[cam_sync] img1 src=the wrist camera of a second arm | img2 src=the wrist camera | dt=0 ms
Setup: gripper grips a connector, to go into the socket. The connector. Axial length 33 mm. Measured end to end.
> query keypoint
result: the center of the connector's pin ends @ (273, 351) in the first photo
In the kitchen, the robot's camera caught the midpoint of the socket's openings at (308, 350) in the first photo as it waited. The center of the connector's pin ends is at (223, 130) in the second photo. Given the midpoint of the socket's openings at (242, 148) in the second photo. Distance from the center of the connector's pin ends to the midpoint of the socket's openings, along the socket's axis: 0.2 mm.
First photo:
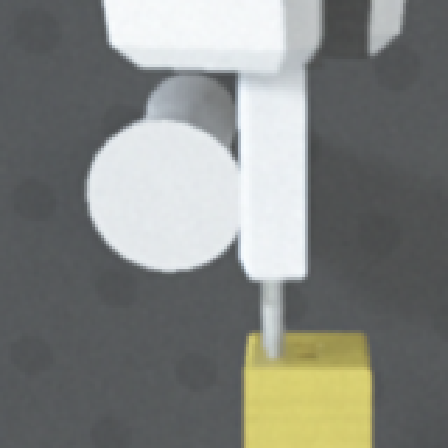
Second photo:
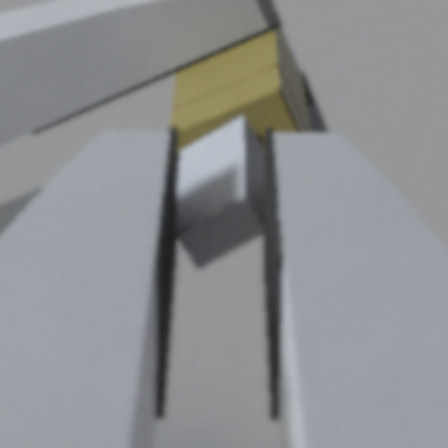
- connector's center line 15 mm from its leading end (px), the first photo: (272, 174)
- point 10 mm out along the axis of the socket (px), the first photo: (308, 233)
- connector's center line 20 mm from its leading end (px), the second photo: (222, 188)
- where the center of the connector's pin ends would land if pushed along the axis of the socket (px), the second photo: (223, 129)
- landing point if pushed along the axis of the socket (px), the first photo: (273, 353)
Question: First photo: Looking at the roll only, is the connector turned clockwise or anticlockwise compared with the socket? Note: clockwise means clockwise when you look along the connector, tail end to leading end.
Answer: anticlockwise
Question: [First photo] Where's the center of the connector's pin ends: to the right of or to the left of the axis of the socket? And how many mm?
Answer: 3.0 mm left
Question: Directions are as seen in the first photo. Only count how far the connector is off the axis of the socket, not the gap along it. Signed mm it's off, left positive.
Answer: 3.0 mm
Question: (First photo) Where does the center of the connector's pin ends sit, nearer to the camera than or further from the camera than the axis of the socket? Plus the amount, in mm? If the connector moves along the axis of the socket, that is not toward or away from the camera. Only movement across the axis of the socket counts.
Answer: 1.1 mm nearer
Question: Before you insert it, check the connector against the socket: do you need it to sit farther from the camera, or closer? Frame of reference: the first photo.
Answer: Farther
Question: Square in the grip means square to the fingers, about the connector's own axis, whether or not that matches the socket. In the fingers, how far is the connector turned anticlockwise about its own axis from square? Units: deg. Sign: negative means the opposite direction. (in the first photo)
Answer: 31
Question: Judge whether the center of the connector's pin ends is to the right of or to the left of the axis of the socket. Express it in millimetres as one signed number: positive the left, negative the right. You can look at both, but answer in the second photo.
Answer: 2.2
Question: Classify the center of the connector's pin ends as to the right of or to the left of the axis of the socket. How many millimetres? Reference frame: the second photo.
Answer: 2.2 mm left
